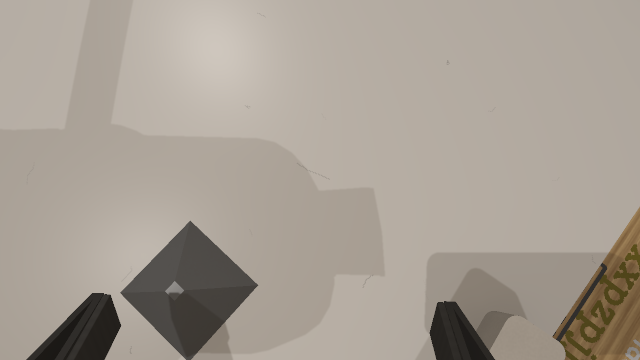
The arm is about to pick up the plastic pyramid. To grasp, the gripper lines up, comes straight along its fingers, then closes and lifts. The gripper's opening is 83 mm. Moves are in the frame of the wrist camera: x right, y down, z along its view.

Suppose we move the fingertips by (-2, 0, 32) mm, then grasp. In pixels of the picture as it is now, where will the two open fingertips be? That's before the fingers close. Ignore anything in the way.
(156, 279) and (401, 285)

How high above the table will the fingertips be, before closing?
7 mm

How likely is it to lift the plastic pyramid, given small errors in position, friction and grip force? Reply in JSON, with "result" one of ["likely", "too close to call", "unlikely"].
{"result": "unlikely"}

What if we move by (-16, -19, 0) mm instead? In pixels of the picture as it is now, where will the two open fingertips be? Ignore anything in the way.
(54, 236) and (370, 243)

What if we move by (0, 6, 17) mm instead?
(143, 312) and (416, 318)
